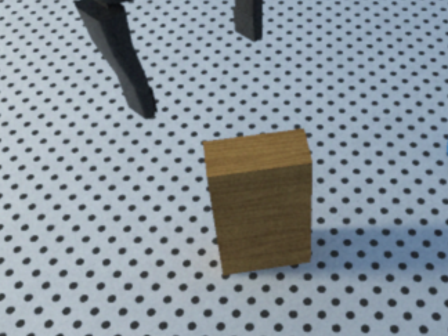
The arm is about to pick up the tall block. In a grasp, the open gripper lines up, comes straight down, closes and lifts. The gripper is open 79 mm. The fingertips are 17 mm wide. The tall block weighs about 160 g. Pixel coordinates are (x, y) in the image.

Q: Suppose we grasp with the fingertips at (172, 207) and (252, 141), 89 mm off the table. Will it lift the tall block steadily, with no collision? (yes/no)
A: no
